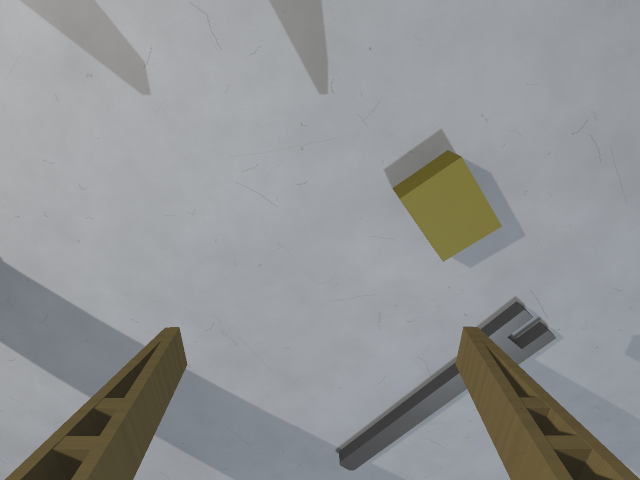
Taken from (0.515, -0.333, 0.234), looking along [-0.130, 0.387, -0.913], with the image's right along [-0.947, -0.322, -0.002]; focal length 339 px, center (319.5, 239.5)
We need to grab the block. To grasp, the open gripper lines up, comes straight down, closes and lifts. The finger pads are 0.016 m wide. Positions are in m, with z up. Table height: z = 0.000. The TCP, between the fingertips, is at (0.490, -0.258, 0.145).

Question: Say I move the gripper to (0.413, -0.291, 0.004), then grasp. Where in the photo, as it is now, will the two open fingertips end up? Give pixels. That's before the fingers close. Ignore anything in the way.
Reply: (372, 201) and (504, 201)

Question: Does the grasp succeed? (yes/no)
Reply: yes

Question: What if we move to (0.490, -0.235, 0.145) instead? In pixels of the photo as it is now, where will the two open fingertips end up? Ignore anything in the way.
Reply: (172, 394) and (428, 394)

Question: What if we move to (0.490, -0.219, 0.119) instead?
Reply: (190, 370) and (396, 370)

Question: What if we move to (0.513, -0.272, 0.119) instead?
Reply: (152, 257) and (396, 256)

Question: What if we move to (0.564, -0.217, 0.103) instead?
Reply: (42, 309) and (240, 309)

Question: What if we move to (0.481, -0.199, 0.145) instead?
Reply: (180, 458) and (408, 458)

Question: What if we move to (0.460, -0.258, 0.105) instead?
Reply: (280, 302) and (484, 302)

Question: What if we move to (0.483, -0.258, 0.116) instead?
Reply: (224, 303) and (448, 302)

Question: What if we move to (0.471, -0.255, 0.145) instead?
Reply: (234, 366) and (502, 365)
